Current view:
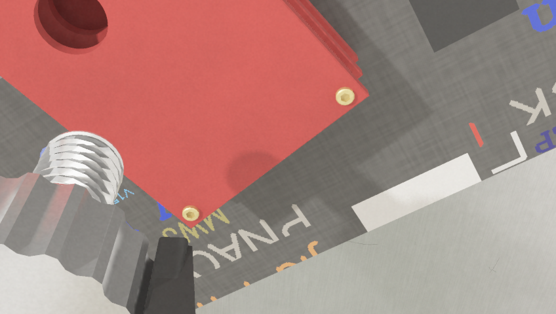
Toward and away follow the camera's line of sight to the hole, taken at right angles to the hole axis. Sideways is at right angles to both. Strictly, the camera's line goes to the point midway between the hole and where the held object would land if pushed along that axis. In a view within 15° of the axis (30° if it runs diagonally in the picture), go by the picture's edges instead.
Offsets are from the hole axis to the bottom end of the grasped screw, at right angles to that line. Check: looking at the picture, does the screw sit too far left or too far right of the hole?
Too far right
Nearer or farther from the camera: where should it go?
nearer
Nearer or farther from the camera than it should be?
farther
